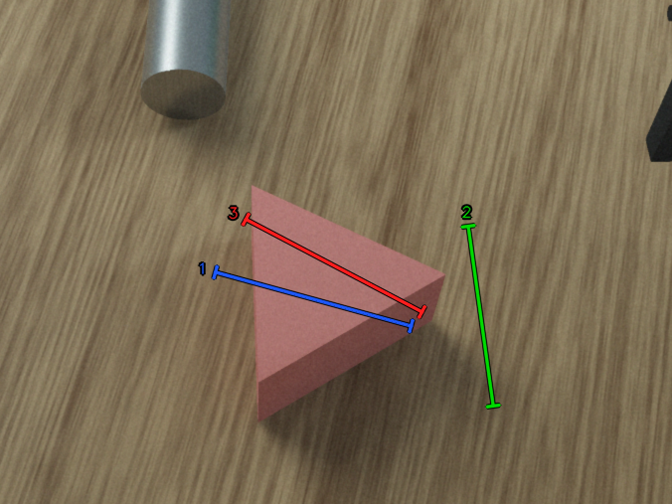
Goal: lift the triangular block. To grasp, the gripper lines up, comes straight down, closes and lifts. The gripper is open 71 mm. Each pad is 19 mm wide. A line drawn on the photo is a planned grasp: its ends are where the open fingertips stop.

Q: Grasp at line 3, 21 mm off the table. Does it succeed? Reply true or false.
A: false
